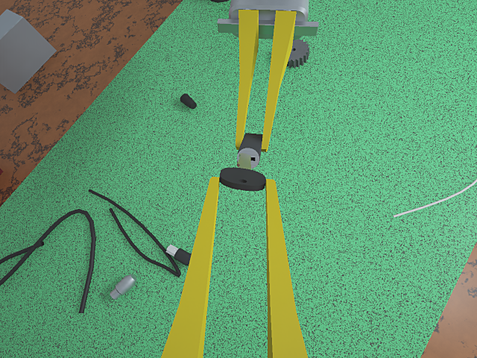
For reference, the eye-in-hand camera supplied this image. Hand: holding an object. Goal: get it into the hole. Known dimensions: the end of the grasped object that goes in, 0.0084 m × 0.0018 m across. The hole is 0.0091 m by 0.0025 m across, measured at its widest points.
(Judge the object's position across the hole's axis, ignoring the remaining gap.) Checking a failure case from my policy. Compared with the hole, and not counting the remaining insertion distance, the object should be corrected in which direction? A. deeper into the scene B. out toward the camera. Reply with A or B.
A
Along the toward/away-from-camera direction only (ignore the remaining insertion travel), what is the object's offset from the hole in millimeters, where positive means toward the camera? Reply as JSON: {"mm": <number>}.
{"mm": 3}
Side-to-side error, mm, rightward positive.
-3 mm
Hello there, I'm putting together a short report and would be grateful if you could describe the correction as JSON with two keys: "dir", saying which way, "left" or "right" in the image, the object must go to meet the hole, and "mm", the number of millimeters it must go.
{"dir": "right", "mm": 3}
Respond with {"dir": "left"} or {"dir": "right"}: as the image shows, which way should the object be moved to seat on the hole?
{"dir": "right"}
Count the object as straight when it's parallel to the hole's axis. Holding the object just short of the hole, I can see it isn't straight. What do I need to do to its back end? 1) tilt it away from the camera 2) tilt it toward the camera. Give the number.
1
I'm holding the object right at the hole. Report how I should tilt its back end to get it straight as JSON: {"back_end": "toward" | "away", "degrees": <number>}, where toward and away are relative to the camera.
{"back_end": "away", "degrees": 6.9}
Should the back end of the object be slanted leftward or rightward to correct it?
It should be slanted leftward.
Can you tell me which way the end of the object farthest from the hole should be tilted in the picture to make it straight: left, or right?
Left
